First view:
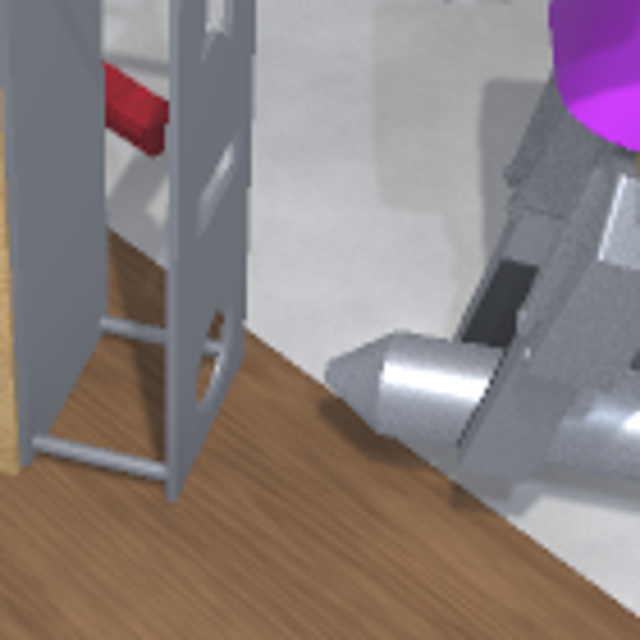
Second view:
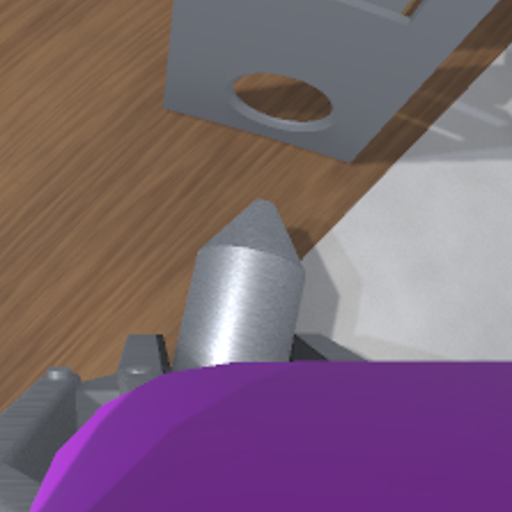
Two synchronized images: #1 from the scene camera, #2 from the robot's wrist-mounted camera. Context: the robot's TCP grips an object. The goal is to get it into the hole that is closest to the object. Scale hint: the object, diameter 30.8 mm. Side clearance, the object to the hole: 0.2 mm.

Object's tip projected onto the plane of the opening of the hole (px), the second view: [289, 102]
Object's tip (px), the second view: [264, 204]
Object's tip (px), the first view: [327, 370]
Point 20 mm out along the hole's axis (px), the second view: [267, 161]
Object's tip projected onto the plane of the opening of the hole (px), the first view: [217, 345]
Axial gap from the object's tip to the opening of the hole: 34 mm
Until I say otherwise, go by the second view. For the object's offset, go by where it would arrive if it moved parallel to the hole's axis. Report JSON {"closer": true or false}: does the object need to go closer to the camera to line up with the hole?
{"closer": false}
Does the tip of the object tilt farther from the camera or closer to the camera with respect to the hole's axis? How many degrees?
Farther, 1.5°
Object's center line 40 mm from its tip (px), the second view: [235, 339]
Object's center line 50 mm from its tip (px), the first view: [494, 401]
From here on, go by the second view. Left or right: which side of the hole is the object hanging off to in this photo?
right
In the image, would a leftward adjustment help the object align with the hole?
Yes
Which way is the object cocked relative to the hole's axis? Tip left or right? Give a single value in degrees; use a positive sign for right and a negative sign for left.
-1.9
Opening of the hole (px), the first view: [215, 356]
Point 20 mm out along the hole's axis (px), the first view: [279, 371]
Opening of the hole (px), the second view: [281, 104]
